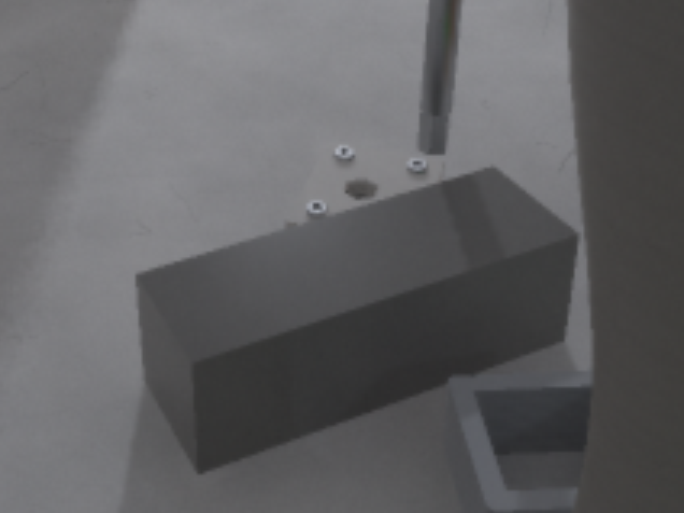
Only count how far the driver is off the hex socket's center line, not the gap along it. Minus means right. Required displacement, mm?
15.5 mm
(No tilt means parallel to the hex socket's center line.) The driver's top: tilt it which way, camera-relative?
Toward the camera.
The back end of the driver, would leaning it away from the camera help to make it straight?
No
